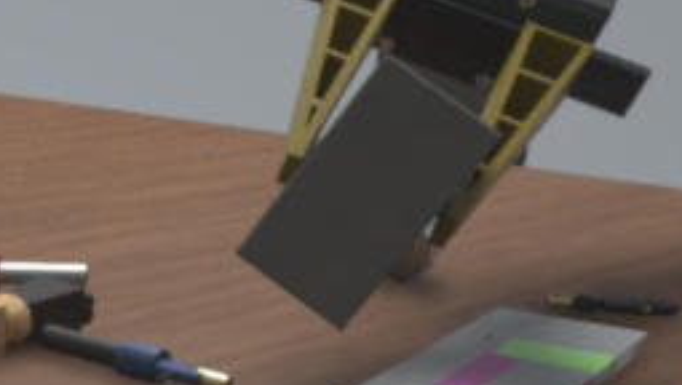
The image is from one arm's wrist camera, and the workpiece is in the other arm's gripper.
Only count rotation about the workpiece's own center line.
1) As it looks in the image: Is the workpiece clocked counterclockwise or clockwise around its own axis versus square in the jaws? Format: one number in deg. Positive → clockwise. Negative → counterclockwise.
13

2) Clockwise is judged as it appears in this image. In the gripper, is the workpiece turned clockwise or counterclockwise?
Clockwise

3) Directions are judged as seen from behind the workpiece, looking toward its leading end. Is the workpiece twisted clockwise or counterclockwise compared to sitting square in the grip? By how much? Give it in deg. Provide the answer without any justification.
Counterclockwise, 13°
